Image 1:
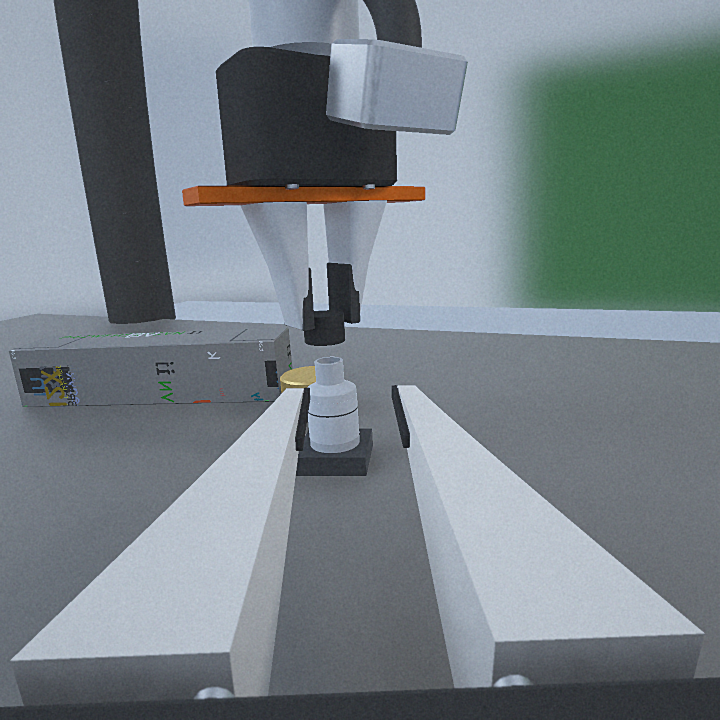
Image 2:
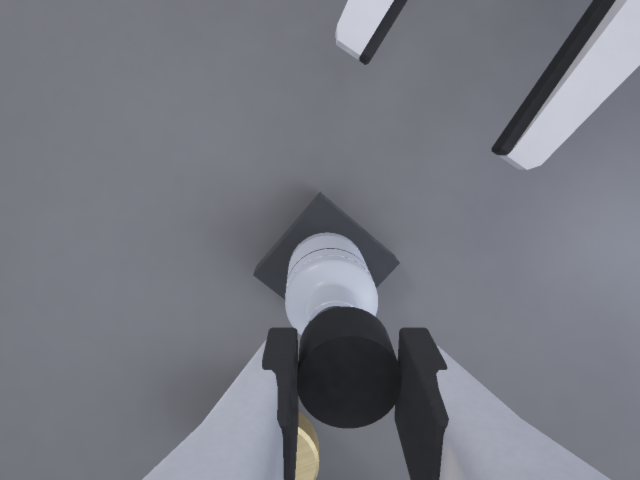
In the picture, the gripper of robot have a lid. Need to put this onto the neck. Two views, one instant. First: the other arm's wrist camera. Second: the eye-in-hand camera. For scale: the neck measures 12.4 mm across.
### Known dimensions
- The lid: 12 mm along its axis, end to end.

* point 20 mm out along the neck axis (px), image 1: x=325, y=315
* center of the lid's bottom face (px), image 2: x=344, y=347
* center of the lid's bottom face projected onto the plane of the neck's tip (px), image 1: x=326, y=360
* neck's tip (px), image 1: x=328, y=360
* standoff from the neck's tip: 8.7 mm
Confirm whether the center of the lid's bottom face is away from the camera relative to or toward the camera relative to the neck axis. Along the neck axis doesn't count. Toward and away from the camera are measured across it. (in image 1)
toward
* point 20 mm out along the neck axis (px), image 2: x=343, y=381
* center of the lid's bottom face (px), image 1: x=324, y=341
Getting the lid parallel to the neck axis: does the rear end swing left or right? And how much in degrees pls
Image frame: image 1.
left, 1°
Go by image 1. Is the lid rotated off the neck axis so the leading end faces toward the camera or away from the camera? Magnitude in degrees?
toward, 1°
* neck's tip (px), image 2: x=335, y=328
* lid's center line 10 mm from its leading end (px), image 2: x=348, y=376
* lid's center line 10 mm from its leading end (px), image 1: x=323, y=318
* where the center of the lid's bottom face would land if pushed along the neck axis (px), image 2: x=341, y=327
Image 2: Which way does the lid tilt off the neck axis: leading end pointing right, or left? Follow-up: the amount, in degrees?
right, 1°
